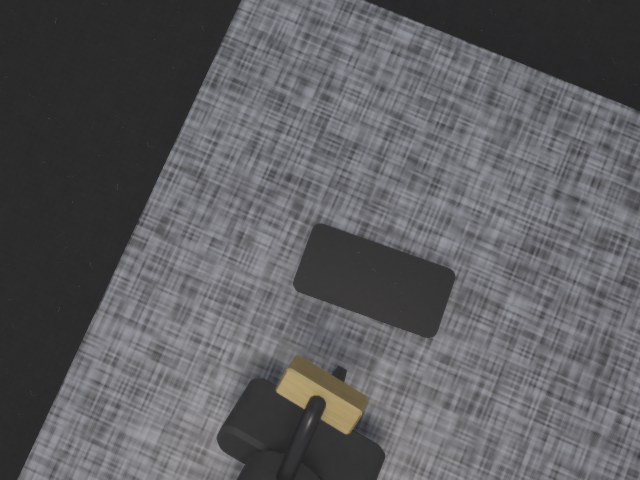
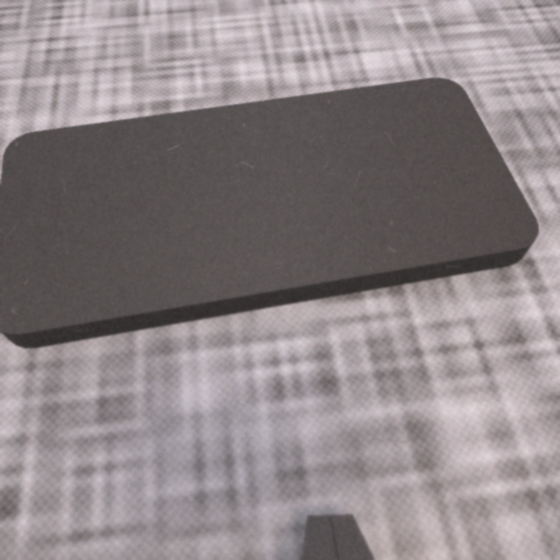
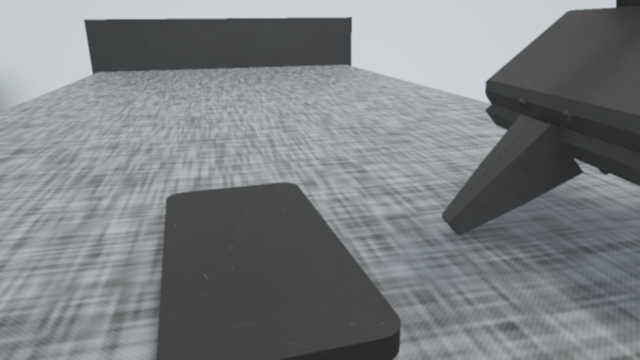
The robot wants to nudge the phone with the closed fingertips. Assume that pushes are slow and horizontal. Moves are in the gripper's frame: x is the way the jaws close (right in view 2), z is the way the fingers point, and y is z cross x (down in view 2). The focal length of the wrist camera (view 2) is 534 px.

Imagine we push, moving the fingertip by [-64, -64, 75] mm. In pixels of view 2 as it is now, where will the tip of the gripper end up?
[92, 171]

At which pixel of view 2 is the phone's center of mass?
[259, 195]

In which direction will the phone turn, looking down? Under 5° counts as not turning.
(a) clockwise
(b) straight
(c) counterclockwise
a
